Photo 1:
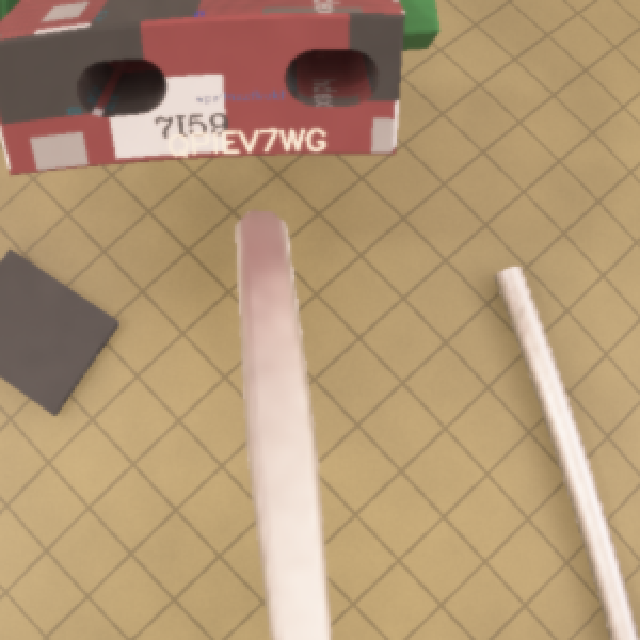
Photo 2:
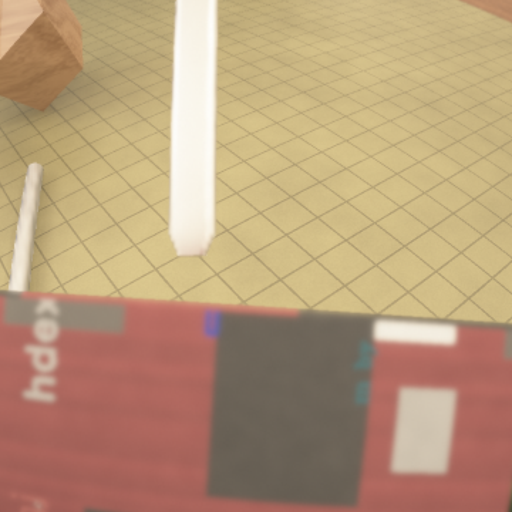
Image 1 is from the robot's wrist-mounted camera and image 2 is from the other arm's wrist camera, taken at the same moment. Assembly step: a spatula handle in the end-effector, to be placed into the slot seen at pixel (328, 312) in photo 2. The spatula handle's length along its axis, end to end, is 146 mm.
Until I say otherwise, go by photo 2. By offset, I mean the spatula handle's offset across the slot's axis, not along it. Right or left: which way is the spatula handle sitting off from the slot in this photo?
left
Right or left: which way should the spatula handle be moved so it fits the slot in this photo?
right
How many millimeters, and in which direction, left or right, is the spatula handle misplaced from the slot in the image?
21 mm, left
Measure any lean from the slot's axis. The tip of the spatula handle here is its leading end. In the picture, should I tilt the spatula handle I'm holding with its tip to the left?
Yes
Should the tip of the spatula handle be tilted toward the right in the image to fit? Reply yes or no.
no
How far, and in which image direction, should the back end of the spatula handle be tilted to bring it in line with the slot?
3.8° to the right
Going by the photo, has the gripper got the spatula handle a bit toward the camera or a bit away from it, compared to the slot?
A bit away from the camera, 23 mm.
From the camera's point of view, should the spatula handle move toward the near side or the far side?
Toward the near side.
